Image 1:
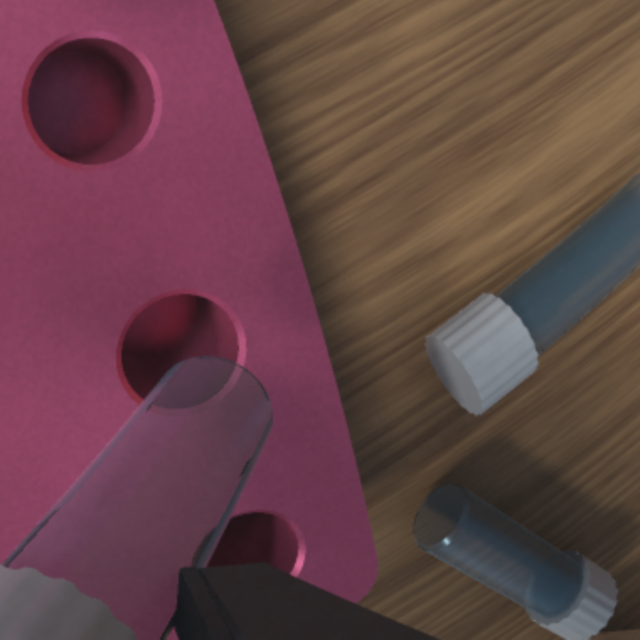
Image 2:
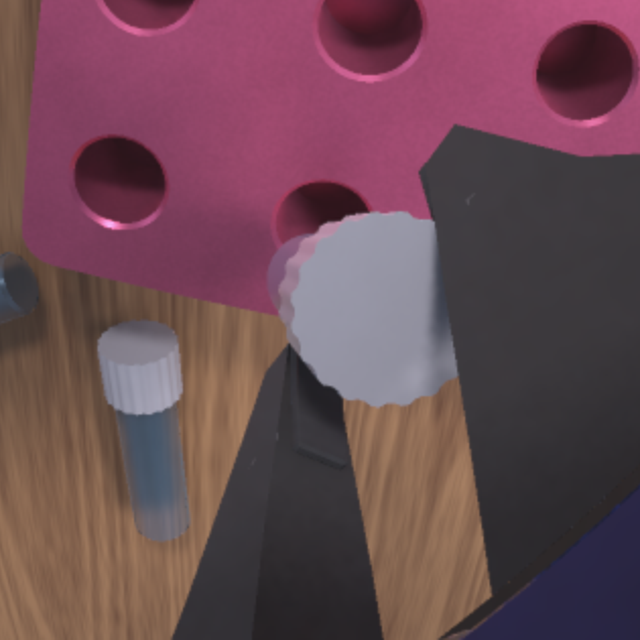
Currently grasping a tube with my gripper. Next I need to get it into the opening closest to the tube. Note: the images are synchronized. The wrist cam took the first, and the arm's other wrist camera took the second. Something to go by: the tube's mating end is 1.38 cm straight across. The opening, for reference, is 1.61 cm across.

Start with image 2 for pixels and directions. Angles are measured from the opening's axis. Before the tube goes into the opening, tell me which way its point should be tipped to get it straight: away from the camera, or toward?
Toward
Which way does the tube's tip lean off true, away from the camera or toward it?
Away
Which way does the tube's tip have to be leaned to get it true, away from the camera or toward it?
Toward
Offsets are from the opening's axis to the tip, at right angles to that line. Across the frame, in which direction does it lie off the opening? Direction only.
left
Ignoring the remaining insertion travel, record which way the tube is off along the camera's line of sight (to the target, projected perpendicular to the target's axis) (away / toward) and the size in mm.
Toward, 1 mm
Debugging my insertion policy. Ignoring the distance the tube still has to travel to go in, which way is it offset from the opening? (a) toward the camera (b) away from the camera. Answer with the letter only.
a
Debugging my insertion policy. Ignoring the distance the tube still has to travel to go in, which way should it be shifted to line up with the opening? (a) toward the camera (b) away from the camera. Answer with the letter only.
b
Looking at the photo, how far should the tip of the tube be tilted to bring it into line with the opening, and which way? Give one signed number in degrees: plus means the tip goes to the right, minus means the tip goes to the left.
7.2°
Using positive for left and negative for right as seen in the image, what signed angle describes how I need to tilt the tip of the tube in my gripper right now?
-7.2°
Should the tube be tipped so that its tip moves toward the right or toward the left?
Its tip should move toward the right.
